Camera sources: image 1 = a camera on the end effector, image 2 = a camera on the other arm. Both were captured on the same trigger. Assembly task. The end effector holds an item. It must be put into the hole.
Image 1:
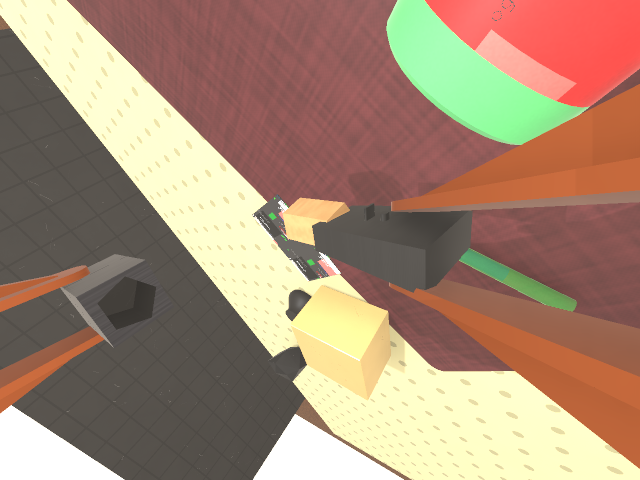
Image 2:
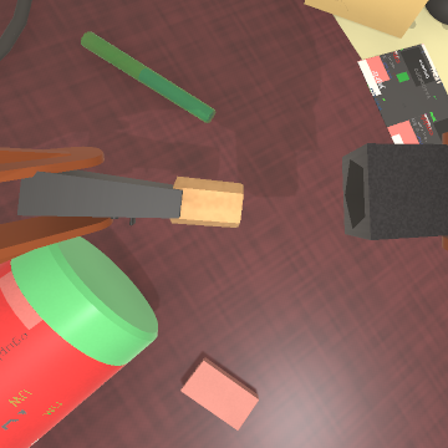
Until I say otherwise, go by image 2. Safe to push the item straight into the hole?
Not yet. Tilt the item's back end 7° down in the image and 4° away from the camera, pivoting on its tip. Turn it 6° counterclockwise, as seen from its back end. Shift the item 2.5 mm up in the image and 55.6 mm towards the camera. Then guide it straight in.
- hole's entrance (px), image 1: (130, 302)
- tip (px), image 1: (297, 219)
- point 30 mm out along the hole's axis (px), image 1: (169, 322)
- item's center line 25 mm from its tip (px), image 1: (350, 229)
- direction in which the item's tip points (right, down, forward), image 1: [-0.73, -0.17, 0.66]
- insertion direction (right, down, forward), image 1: [-0.75, -0.02, 0.66]
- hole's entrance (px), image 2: (354, 193)
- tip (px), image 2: (240, 206)
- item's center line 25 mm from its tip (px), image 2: (162, 199)
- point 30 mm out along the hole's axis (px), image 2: (213, 197)
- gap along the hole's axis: 25.4 mm
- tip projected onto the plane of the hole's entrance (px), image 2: (312, 204)
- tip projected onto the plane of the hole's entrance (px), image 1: (256, 221)
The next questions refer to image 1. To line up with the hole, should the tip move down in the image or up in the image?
down
